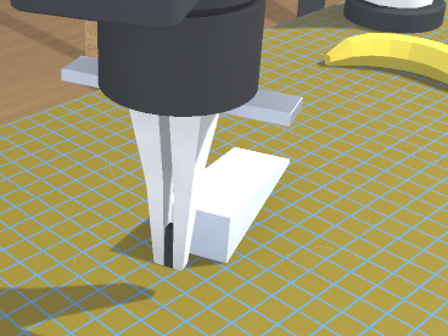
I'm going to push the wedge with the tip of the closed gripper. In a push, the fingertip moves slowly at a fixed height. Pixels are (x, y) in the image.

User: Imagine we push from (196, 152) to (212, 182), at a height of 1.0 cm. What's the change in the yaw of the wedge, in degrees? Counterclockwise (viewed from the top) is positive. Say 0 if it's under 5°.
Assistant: -14
